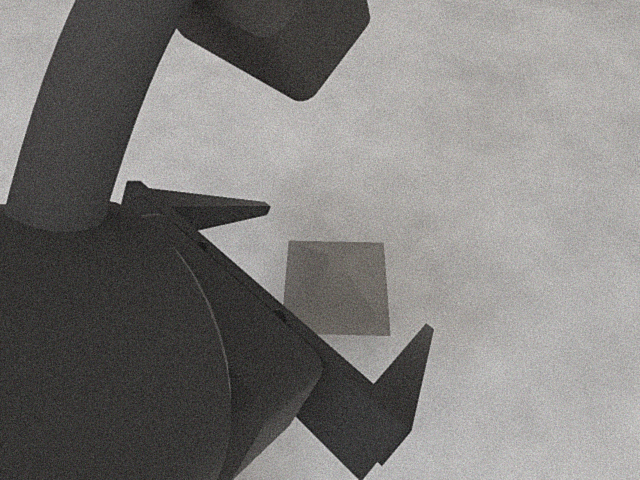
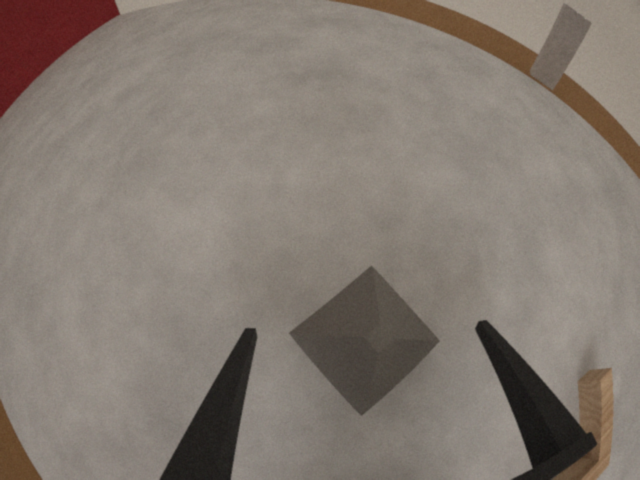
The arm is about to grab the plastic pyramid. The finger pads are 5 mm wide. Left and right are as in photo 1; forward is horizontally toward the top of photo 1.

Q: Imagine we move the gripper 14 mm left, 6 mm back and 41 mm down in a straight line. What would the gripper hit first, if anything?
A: The table
